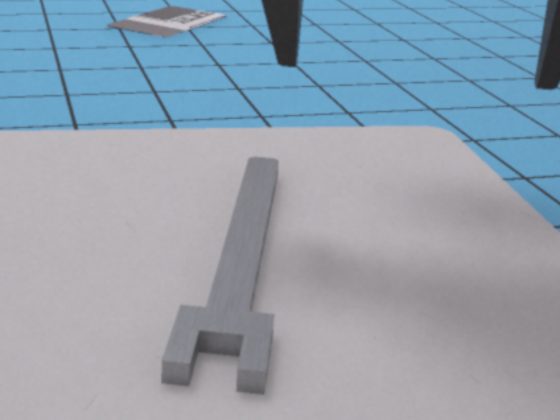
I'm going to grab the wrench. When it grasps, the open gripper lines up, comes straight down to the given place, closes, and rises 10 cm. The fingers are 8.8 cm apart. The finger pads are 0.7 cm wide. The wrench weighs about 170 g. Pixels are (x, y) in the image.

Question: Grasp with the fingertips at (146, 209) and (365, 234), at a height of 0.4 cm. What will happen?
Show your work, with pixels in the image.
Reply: Way in: clear.
The fingers overlap it by 0.4 cm from their tips.
Width at the pads: 1.3 cm
Once gripped, the pads press on it head-on.
Weight: about 170 g
Center of mass: (241, 257), 3.0 cm horizontally from the middle of where it's gripped
The pads can hold that.
Answer: It's held firmly, and lifts cleanly.
